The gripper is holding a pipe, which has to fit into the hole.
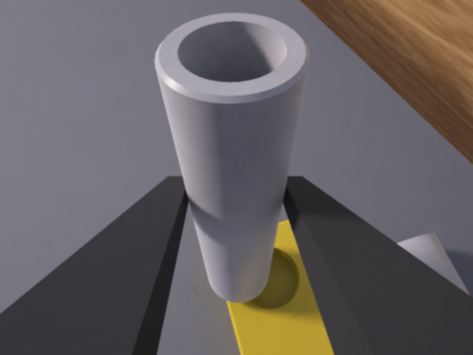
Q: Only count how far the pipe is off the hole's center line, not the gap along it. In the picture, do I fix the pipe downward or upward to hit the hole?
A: Fix it downward in the picture.

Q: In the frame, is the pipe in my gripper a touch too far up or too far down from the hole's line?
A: up

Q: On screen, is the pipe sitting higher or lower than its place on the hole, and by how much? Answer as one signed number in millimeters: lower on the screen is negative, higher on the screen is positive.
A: +2 mm

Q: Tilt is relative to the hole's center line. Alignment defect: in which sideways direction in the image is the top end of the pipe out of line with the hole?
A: Right

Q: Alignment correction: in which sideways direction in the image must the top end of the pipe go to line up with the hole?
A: Left

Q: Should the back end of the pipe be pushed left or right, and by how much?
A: Left, 3°

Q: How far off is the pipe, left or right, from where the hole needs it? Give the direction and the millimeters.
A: 18 mm left

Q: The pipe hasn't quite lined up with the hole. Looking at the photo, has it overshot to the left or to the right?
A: It has overshot to the left.

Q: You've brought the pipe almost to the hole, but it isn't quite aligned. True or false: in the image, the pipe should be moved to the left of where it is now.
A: False

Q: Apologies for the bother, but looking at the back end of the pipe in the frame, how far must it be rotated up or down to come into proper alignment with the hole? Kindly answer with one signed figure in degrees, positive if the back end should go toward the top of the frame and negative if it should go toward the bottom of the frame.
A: -11°

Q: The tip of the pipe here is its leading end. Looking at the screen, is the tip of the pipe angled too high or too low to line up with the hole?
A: Too low
